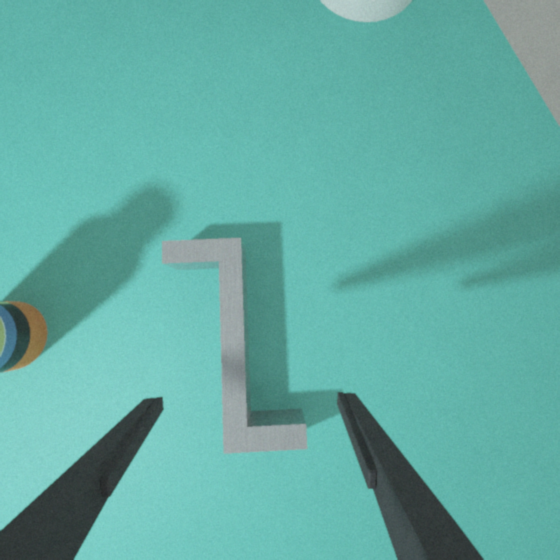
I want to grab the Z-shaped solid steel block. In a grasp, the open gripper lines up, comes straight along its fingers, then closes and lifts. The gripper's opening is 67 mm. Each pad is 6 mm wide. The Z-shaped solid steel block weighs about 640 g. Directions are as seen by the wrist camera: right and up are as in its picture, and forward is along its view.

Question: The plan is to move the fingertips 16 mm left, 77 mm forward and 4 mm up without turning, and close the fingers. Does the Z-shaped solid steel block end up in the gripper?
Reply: Yes

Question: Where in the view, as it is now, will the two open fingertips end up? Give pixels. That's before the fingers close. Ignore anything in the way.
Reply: (184, 349) and (289, 346)

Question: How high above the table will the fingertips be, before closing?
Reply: 19 mm
